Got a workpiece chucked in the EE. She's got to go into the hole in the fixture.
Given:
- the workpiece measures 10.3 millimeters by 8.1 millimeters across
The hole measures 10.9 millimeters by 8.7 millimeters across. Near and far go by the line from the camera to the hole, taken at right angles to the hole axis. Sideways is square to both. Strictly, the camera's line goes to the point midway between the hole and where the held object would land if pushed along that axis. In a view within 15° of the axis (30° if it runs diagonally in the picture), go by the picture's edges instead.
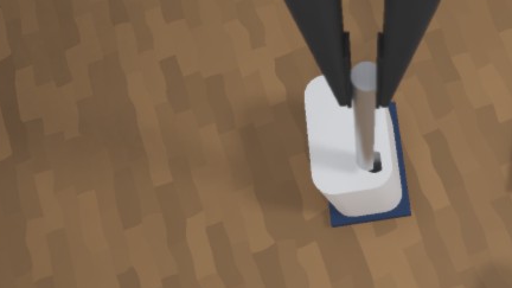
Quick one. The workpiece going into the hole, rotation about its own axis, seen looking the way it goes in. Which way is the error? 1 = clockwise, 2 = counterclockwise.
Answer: 1
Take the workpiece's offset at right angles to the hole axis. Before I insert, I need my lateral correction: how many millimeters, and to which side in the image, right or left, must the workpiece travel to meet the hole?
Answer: 2.7 mm, right
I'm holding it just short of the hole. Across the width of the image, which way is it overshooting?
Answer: To the left.
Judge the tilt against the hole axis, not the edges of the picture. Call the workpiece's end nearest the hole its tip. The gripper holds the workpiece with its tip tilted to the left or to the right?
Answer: The tip is tilted to the left.
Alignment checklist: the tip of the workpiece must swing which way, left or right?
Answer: right
